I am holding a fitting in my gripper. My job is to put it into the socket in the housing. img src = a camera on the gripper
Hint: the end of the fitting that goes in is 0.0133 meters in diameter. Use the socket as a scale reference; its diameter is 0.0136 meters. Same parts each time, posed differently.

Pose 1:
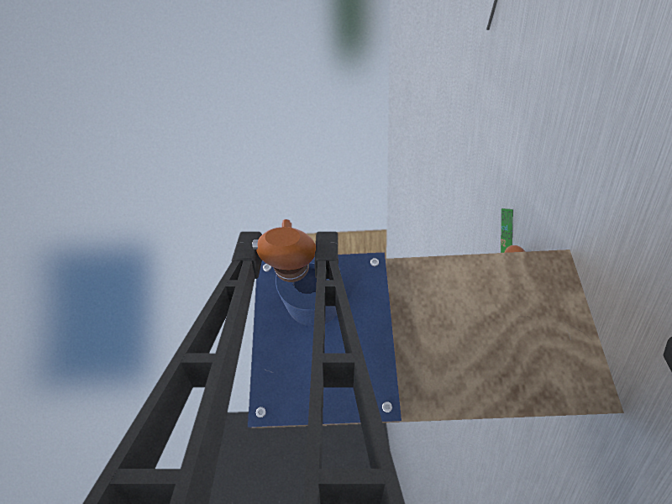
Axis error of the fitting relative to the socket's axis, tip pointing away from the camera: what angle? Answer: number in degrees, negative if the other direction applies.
2

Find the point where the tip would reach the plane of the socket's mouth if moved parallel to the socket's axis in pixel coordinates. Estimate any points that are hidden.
x=296, y=278

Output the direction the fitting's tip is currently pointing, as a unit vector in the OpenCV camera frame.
[0.01, 0.40, 0.92]

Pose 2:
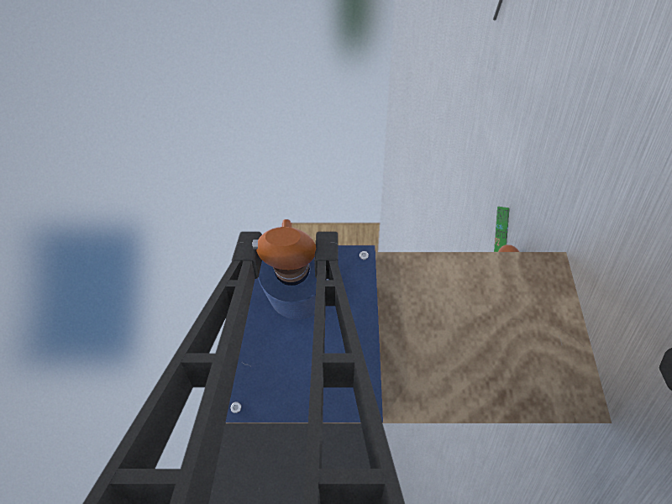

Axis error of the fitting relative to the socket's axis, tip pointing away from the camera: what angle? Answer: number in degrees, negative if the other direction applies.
0

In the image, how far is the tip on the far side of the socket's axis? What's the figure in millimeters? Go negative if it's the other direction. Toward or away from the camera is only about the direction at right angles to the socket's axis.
-0.1

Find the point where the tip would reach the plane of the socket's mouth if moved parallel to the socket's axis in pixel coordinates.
x=292, y=268

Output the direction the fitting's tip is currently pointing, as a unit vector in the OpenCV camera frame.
[0.00, 0.40, 0.92]

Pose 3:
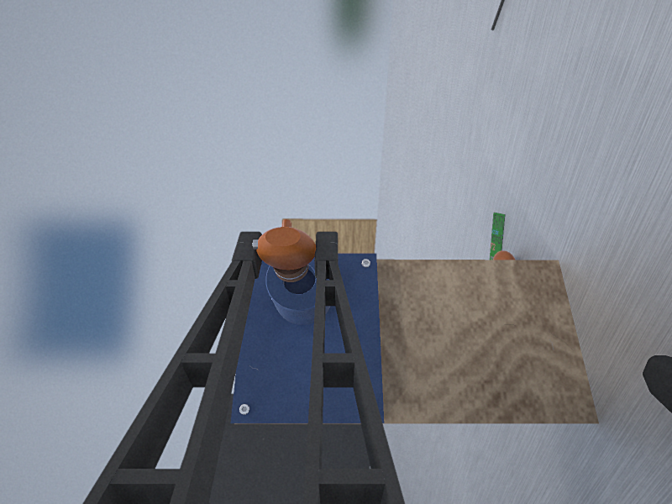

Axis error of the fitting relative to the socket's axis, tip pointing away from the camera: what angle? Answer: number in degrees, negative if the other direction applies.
-1

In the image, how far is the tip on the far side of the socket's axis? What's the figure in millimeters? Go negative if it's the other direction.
1.4

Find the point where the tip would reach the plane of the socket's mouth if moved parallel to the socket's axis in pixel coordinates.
x=294, y=275

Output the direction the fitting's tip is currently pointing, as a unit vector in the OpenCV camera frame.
[0.00, 0.40, 0.92]

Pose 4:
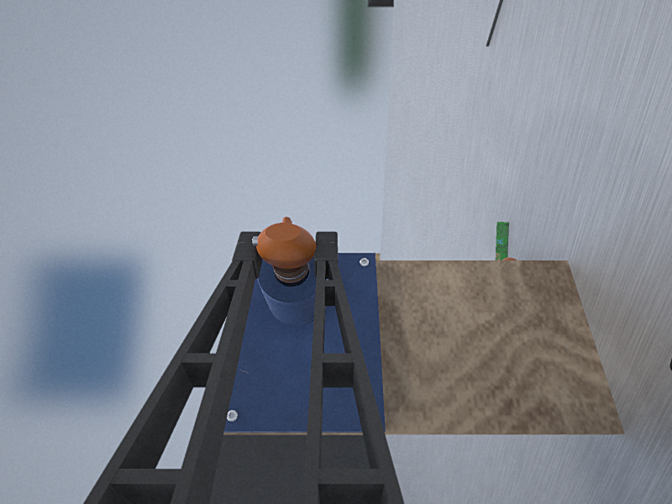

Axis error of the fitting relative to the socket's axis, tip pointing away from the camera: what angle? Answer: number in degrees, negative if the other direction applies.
0

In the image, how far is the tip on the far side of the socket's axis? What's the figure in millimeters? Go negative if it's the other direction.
-0.1

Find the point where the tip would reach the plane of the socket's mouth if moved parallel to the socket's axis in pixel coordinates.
x=292, y=270

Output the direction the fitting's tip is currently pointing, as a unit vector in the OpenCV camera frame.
[0.00, 0.48, 0.88]

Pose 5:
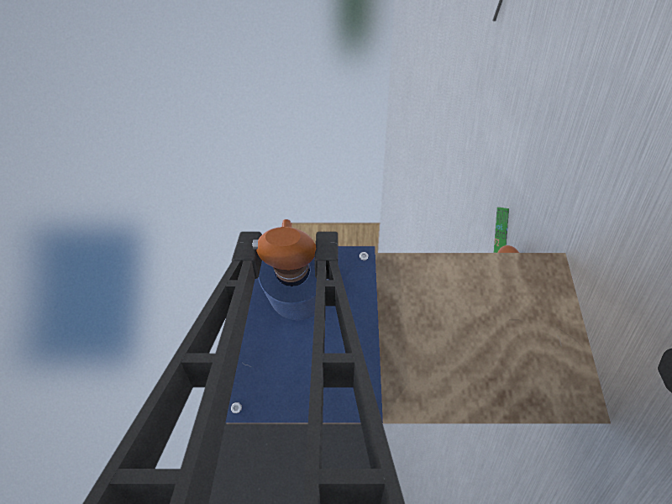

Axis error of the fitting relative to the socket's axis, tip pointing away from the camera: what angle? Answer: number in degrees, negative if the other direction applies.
0

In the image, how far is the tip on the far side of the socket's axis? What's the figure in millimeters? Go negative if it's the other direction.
0.1

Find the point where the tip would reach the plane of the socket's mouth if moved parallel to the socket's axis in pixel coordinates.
x=292, y=269

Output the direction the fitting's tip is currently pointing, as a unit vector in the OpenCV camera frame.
[0.00, 0.40, 0.92]
